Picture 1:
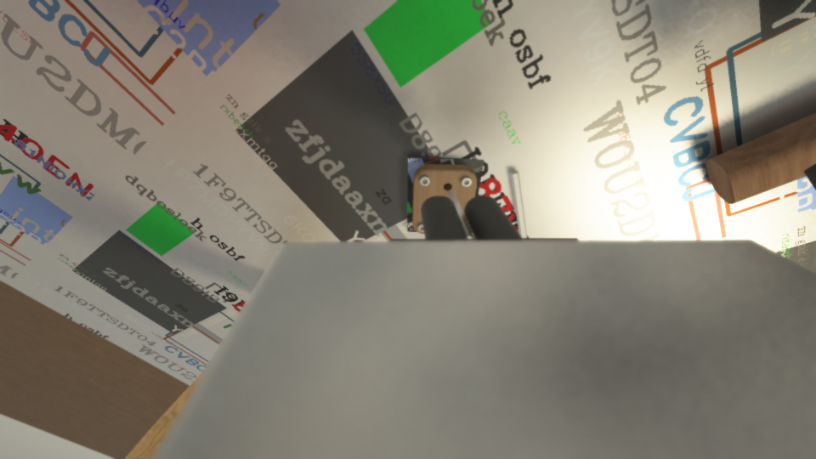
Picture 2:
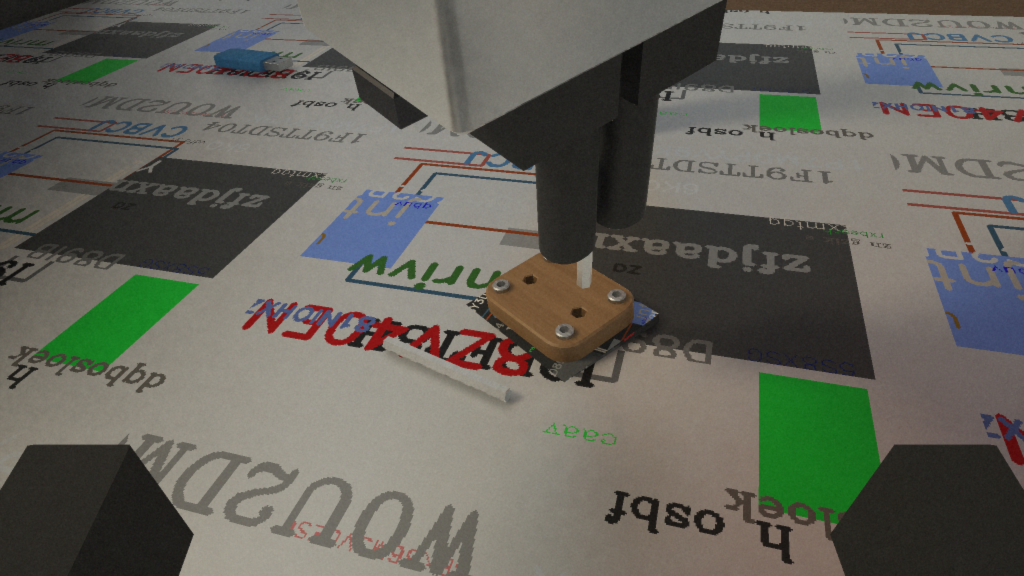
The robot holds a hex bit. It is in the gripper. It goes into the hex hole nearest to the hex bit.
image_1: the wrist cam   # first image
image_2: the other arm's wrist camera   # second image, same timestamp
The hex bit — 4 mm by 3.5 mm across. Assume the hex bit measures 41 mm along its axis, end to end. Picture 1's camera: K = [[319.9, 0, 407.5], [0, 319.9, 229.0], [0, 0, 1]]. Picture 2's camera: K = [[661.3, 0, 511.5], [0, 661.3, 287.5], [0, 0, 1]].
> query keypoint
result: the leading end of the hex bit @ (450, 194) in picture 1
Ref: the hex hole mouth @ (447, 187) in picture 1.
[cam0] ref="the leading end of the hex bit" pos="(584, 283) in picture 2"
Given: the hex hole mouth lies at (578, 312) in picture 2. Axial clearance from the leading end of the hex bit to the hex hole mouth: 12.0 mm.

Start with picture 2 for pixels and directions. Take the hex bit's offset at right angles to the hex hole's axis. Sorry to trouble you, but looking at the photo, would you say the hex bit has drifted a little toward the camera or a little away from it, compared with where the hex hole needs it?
toward

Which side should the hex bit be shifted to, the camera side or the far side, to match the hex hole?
The far side, 2.3 mm.

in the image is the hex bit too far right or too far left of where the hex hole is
too far right

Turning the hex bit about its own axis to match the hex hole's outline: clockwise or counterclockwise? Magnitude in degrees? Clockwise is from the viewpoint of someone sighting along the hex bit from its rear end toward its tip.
0°

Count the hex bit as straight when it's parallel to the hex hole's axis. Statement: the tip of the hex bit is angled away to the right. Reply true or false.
false

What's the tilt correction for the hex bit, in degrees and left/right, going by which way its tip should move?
3° right

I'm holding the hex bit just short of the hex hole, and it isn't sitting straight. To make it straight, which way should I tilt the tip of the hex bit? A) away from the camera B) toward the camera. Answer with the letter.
B

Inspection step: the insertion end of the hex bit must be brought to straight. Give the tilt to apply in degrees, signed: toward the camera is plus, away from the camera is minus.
8°
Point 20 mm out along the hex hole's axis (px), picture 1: (451, 209)
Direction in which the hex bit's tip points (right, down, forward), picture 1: [-0.03, -0.48, 0.88]
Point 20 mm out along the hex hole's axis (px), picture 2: (575, 255)
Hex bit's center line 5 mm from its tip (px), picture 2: (584, 270)
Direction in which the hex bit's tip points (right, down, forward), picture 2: [0.06, 0.67, 0.74]
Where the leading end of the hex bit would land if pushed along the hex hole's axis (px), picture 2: (586, 317)
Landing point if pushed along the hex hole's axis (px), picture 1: (448, 181)
